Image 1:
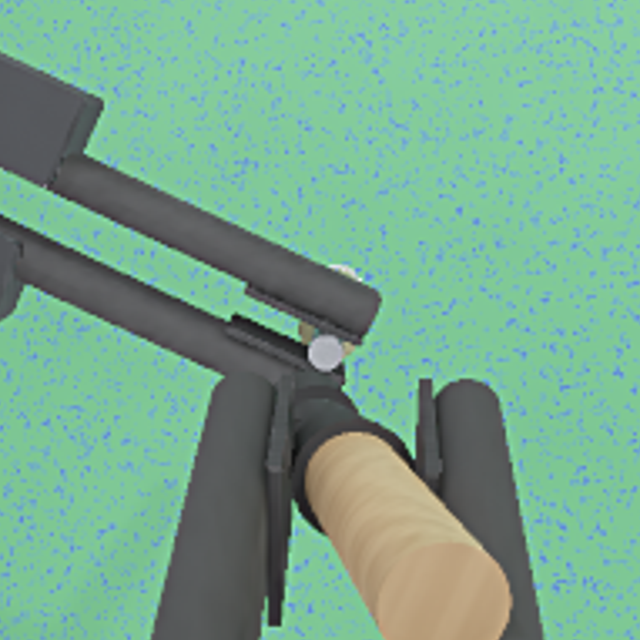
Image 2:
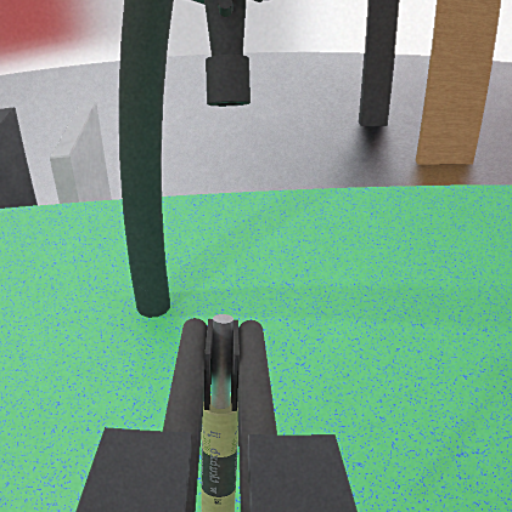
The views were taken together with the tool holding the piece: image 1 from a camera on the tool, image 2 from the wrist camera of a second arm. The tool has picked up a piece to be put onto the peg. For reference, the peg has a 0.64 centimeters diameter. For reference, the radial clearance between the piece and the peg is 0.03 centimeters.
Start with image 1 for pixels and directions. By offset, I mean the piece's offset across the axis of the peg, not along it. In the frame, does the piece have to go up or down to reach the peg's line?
It has to go down in the frame.
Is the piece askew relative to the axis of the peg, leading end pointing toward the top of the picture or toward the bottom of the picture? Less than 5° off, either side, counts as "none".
none
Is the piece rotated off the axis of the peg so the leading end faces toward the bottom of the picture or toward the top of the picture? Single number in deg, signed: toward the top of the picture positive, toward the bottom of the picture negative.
0
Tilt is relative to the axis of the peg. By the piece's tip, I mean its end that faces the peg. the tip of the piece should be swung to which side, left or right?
right
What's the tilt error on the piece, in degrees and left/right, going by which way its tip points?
10° left
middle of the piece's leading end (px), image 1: (305, 411)
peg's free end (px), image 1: (325, 353)
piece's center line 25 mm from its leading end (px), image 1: (330, 447)
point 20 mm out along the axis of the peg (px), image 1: (322, 370)
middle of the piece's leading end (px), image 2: (228, 104)
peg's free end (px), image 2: (223, 318)
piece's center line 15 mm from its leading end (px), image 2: (227, 51)
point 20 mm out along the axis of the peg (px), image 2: (225, 257)
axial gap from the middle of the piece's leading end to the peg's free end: 65.2 mm
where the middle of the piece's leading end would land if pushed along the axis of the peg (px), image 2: (221, 320)
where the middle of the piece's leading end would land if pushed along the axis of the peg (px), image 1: (319, 346)
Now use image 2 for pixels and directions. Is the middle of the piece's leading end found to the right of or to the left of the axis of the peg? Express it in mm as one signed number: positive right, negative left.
-0.6
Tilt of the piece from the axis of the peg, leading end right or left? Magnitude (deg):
right, 4°
